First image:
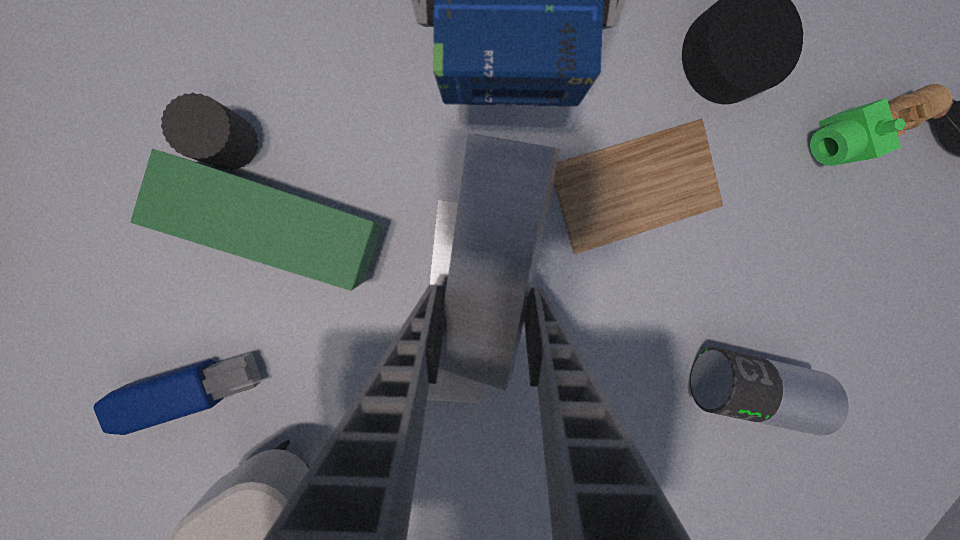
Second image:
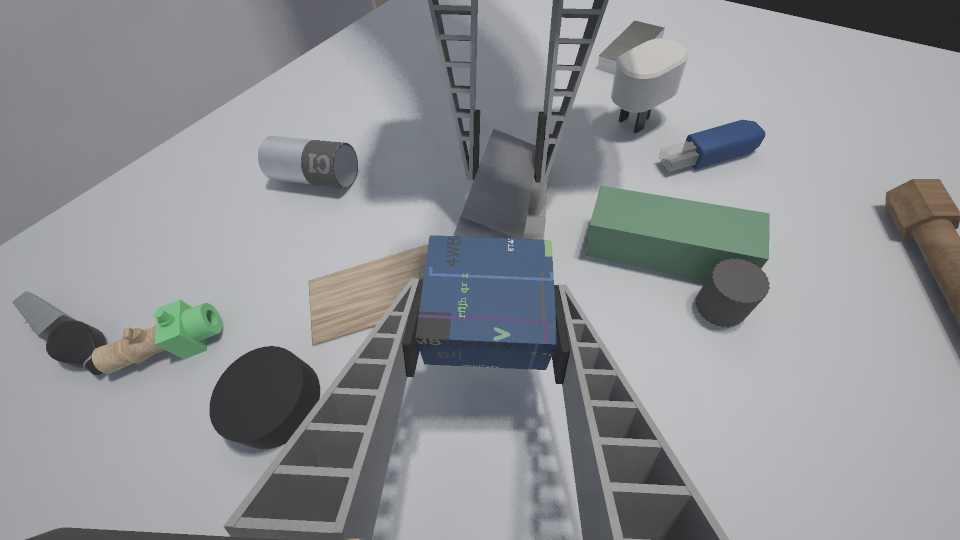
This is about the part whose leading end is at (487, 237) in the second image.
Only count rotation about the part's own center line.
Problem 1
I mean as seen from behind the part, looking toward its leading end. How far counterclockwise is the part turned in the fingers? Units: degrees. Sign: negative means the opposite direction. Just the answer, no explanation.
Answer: 18
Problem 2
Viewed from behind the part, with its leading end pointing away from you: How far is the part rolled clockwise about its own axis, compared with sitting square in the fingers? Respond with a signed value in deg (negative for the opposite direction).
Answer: -18
